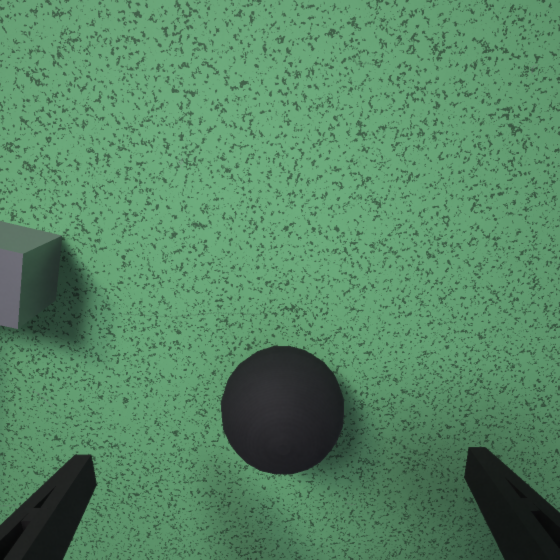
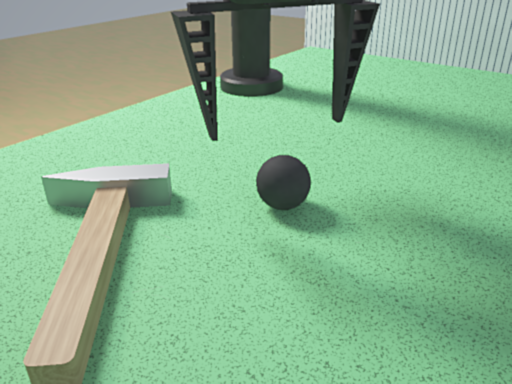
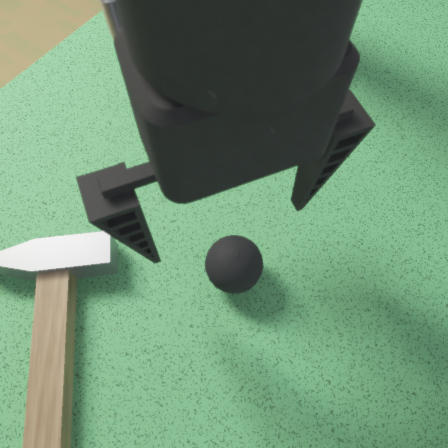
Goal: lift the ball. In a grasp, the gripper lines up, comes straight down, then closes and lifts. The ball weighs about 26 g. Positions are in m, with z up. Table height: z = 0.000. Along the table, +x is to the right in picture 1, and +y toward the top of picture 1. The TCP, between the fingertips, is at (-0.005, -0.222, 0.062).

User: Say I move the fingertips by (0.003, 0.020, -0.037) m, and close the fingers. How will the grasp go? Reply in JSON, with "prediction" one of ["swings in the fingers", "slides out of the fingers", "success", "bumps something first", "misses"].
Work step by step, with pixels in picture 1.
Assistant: Open fingertips: (140, 337) and (437, 332)
Their height above the table: 0.026 m
Way in: clear.
Between the pads: nothing. They close 0.004 m to the side of it.
Answer: {"prediction": "misses"}

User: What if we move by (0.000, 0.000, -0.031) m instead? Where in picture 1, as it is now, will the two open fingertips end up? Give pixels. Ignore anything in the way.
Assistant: (131, 400) and (426, 395)

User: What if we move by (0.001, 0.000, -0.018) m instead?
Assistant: (121, 426) and (444, 420)
